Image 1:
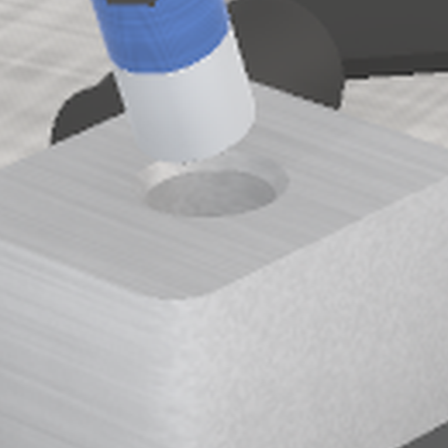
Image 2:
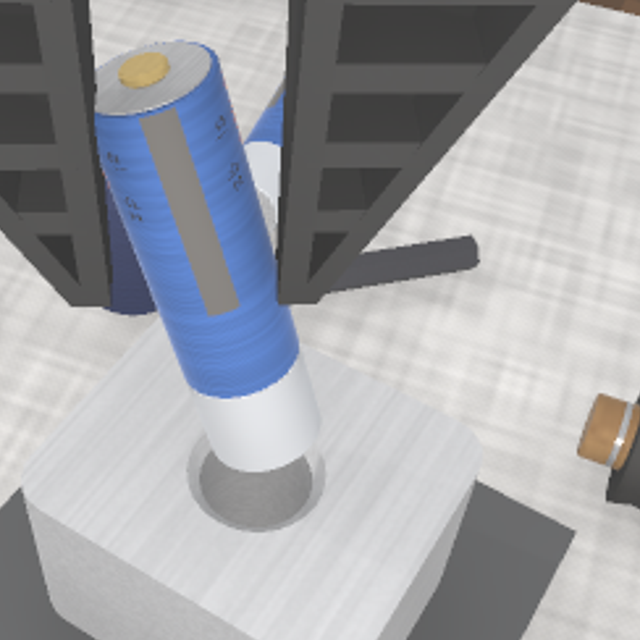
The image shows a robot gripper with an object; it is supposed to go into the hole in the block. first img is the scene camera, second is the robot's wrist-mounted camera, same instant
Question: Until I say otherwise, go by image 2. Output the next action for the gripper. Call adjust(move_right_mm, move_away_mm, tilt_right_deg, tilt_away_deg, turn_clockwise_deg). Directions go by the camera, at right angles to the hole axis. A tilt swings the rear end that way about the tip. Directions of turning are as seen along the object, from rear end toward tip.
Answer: adjust(-0.9, -1.7, 16, -8, 0)

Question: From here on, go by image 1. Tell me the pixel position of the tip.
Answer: (195, 125)

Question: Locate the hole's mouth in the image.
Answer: (210, 183)

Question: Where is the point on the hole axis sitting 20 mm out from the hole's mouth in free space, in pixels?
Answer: (204, 21)

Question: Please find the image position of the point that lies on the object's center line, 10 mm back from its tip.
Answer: (174, 56)

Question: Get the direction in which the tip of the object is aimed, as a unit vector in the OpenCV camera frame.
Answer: [0.27, 0.69, 0.68]

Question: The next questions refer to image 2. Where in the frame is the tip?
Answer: (266, 431)

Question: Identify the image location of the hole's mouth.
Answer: (256, 471)

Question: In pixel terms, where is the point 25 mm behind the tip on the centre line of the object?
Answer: (214, 278)

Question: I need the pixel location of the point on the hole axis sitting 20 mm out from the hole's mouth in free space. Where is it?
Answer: (262, 376)

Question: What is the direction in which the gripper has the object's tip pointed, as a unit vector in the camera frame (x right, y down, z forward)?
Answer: [0.23, 0.70, 0.68]

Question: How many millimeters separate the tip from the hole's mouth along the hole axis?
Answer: 7 mm

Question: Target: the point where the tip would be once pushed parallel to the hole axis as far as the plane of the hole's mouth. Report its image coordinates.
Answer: (264, 461)

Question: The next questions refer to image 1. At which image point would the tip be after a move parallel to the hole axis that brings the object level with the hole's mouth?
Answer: (198, 179)
